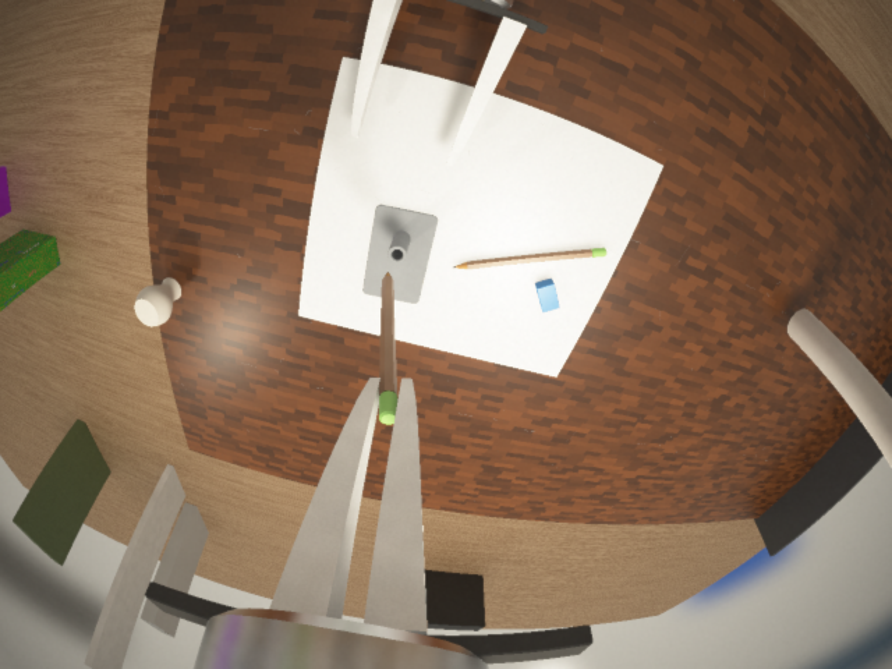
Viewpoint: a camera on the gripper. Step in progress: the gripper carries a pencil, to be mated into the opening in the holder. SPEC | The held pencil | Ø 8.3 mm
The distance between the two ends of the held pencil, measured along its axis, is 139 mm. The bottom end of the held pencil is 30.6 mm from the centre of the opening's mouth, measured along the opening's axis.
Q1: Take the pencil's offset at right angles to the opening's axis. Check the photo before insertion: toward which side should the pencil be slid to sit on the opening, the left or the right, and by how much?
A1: The right, 2.9 mm
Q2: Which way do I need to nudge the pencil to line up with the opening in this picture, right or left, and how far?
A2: Right, 2.9 mm
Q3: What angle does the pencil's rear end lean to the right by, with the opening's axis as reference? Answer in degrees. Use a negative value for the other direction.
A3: 7.1
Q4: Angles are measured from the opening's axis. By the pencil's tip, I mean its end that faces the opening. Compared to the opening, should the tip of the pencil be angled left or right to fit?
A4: Right.
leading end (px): (387, 272)
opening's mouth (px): (397, 255)
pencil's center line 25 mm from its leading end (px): (387, 288)
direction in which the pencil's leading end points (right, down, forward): [-0.12, -0.57, 0.81]
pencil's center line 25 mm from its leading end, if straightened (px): (382, 288)
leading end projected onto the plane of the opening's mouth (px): (393, 255)
